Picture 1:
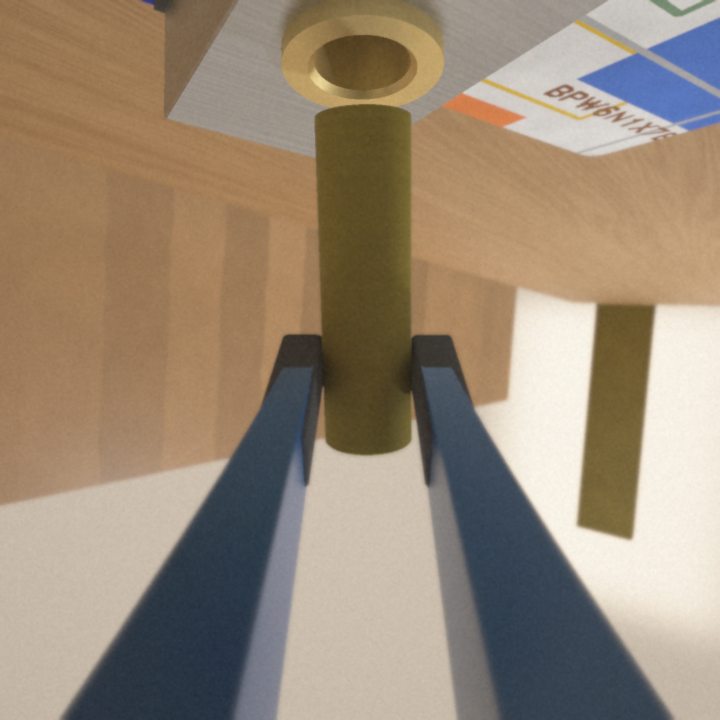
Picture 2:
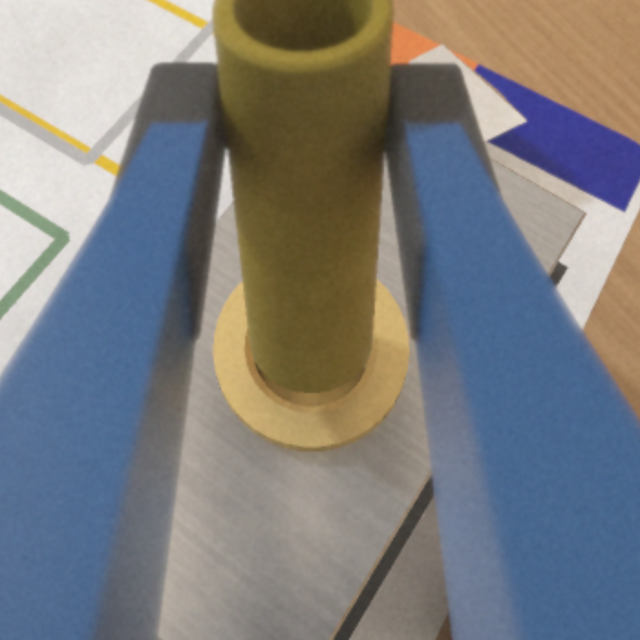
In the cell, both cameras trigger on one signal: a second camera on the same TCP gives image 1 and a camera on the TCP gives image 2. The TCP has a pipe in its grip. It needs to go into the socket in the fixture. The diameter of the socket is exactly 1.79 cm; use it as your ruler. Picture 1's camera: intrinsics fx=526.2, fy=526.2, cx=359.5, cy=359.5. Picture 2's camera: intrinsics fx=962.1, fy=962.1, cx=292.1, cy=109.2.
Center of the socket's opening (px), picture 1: [362, 70]
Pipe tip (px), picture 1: [362, 118]
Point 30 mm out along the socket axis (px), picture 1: [363, 230]
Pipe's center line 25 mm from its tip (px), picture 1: [365, 257]
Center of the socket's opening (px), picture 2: [311, 345]
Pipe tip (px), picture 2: [310, 336]
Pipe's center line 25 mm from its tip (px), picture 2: [308, 231]
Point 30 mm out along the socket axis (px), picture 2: [311, 274]
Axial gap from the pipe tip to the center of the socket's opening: 10 mm
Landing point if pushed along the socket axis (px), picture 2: [310, 355]
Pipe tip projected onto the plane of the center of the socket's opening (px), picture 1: [362, 65]

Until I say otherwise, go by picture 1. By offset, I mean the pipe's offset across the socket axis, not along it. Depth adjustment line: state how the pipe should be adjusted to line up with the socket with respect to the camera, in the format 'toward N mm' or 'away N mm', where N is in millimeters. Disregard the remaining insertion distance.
away 2 mm

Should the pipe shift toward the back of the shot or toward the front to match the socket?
Toward the back

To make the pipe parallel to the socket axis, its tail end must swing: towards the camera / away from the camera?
Towards

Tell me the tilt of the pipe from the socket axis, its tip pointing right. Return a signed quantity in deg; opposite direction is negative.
-1

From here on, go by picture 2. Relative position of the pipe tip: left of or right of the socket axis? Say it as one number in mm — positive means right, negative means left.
0
